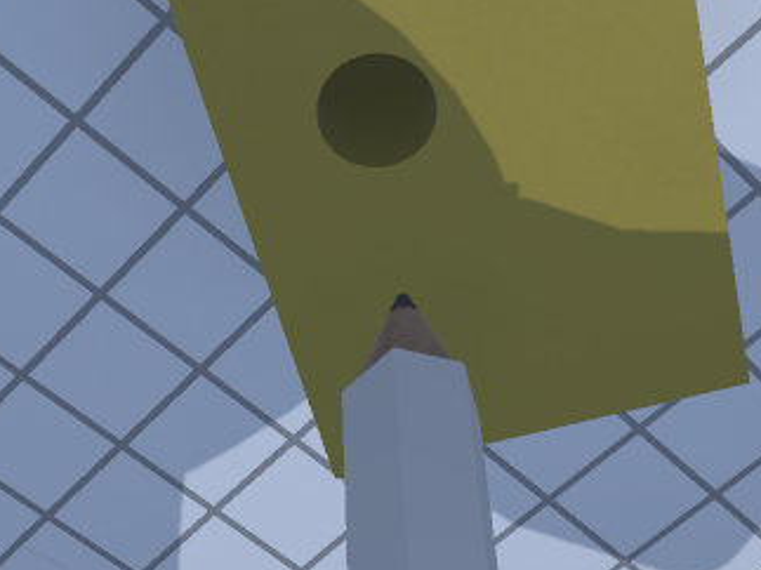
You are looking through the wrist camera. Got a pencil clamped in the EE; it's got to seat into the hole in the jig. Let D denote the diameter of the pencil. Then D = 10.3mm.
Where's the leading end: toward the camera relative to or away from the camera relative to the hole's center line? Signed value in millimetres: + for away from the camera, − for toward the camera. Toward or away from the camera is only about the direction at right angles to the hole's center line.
-0.4
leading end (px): [403, 299]
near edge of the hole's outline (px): [372, 53]
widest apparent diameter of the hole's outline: 121 px
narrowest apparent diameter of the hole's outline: 113 px
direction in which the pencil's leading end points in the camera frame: [-0.02, -0.70, 0.72]
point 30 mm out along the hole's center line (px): [388, 287]
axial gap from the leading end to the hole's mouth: 32.5 mm
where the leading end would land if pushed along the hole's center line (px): [388, 106]
